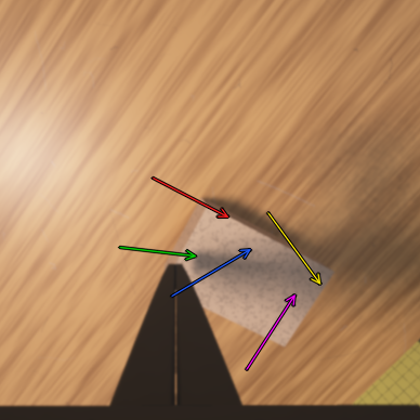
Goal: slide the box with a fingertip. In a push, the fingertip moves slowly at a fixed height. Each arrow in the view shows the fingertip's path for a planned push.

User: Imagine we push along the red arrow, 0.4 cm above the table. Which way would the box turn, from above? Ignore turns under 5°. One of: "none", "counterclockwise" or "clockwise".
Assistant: clockwise
